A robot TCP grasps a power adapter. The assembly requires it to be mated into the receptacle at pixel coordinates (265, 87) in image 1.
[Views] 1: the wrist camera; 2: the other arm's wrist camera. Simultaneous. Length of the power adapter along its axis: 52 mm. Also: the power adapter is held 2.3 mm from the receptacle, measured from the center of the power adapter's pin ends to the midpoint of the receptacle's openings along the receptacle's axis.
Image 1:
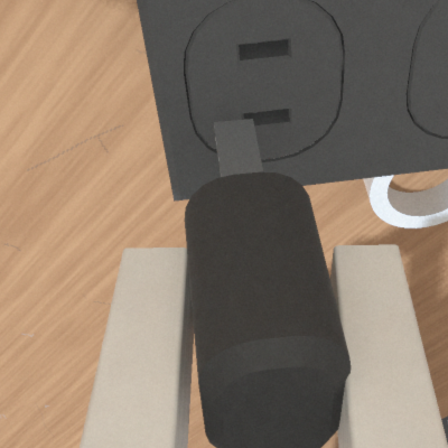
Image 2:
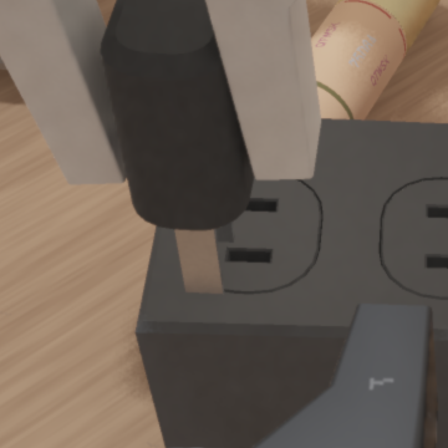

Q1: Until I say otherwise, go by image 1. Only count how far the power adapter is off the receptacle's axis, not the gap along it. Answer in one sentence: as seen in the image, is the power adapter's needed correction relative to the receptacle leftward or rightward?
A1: Its needed correction is rightward.
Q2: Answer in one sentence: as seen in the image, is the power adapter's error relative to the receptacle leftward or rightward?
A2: Its error is leftward.
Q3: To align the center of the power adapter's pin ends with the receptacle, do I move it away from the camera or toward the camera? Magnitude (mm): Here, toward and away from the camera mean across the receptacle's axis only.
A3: Toward, 10.5 mm
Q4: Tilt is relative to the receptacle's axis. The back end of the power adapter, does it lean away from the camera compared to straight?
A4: No
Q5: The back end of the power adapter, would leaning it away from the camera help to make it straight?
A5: Yes
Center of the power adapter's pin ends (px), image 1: (234, 154)
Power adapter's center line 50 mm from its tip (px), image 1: (275, 406)
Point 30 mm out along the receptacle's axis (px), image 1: (294, 224)
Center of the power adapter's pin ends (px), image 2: (211, 265)
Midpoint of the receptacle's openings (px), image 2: (252, 229)
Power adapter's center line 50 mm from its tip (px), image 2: (173, 20)
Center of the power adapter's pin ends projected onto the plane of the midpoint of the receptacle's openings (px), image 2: (212, 273)
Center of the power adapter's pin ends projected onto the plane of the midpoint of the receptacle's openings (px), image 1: (233, 145)
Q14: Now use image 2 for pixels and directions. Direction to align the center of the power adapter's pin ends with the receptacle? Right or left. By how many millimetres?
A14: Right, 8.1 mm
